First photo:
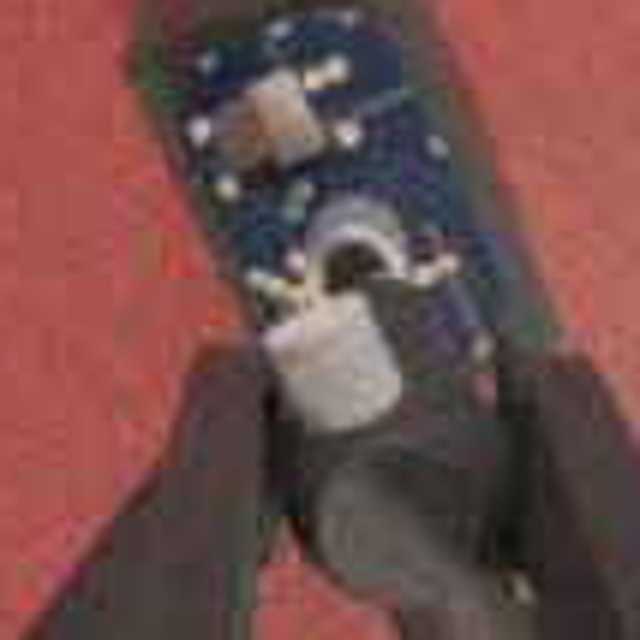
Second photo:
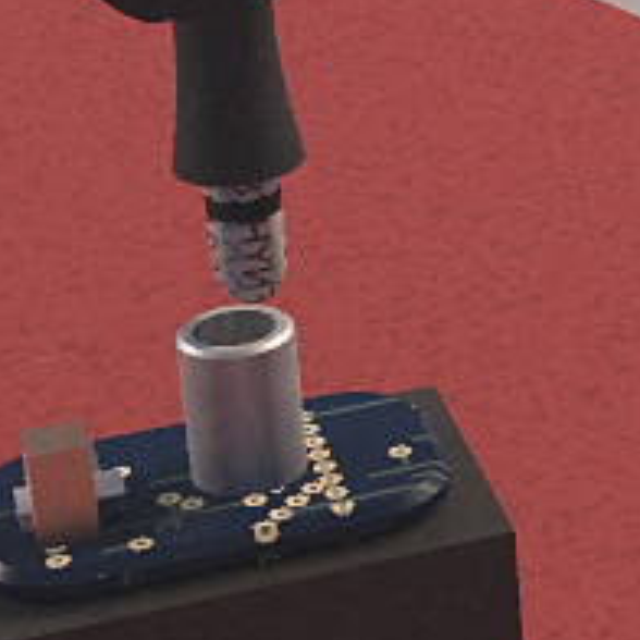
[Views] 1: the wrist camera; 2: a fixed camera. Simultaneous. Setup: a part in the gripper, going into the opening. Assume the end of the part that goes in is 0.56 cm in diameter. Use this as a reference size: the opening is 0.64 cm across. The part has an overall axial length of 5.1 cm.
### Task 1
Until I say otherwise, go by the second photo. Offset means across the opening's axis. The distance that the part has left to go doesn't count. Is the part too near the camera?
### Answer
No
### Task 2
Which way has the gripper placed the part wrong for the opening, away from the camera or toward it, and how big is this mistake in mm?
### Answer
Away from the camera, 2 mm.
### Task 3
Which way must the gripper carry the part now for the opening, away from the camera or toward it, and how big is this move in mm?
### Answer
Toward the camera, 2 mm.
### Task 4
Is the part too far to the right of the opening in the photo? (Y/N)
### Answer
Y
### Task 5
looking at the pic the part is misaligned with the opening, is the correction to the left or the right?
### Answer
to the left
